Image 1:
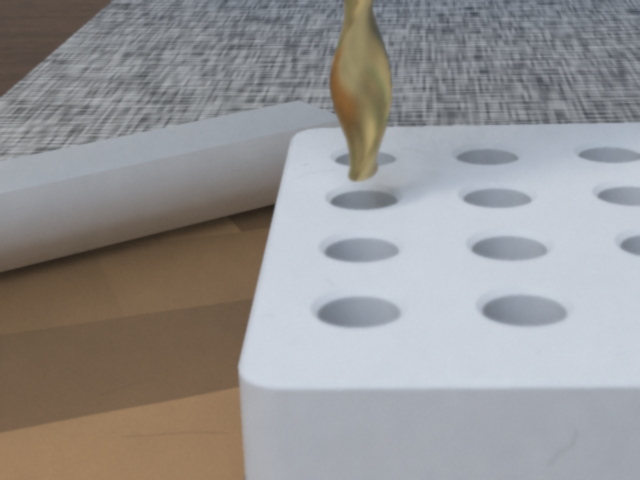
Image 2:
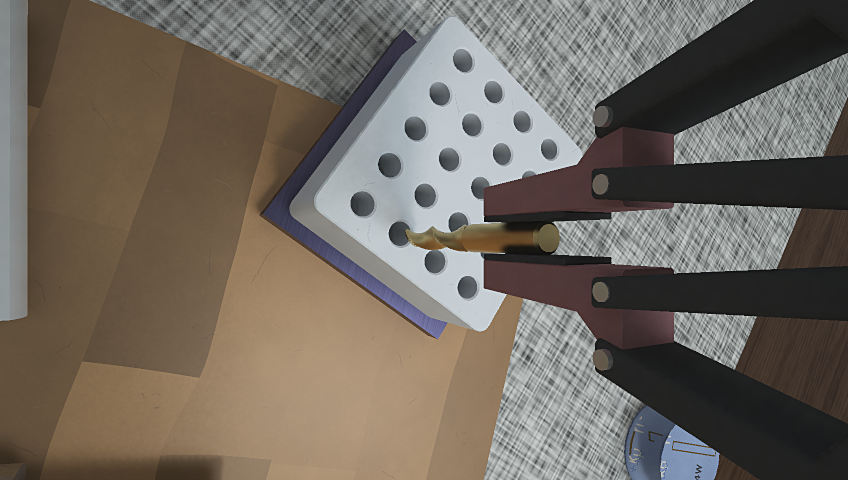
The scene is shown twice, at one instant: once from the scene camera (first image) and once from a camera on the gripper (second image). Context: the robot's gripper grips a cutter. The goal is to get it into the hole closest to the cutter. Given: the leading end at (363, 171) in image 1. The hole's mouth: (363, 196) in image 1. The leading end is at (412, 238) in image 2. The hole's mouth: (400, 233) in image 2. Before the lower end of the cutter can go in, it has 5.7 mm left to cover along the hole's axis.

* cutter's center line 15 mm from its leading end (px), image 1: (360, 83)
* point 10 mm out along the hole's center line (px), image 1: (362, 139)
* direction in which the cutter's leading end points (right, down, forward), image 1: [0.04, 0.93, 0.38]
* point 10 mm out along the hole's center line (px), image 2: (410, 233)
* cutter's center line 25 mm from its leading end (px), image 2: (438, 238)
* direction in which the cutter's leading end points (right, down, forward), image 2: [-0.45, 0.00, 0.89]
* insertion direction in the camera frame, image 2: [-0.45, 0.01, 0.89]
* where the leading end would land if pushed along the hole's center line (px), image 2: (406, 238)
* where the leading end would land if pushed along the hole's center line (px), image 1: (363, 204)

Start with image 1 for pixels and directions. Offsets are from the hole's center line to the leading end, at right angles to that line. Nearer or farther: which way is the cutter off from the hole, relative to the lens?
Nearer

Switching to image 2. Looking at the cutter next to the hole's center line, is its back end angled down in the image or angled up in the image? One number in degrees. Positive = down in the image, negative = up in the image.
1

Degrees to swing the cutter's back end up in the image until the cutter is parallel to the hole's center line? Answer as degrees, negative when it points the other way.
1

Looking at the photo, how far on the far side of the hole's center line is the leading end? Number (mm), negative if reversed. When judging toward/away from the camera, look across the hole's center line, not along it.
3.0

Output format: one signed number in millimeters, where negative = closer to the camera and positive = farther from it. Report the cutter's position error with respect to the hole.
3.0
